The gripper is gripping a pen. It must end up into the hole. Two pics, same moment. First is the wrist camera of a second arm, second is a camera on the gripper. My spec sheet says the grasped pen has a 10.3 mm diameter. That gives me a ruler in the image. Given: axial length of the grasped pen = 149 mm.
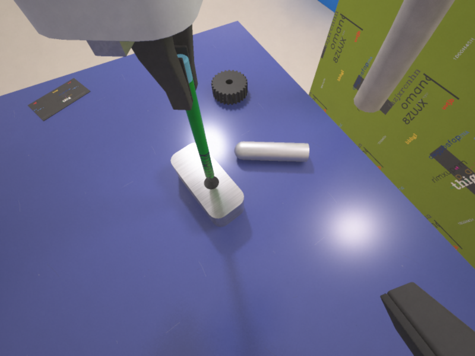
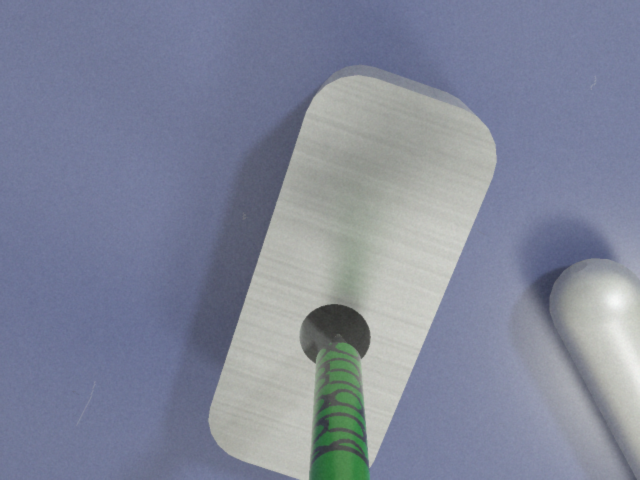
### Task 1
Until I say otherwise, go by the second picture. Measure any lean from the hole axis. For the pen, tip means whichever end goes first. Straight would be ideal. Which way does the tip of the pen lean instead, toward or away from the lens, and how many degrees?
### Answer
Away from the lens, 2°
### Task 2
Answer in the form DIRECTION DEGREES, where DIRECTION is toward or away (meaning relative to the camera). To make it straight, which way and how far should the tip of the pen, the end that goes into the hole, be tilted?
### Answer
toward 2
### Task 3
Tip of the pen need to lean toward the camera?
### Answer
Yes
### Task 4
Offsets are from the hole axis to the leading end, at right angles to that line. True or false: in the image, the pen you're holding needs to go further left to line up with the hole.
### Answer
True
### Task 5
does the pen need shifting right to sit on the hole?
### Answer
no
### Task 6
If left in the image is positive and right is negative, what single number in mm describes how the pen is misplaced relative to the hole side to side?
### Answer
-0.8 mm
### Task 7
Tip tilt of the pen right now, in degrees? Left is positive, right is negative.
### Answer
+2°
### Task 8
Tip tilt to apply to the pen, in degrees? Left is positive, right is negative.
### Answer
-2°
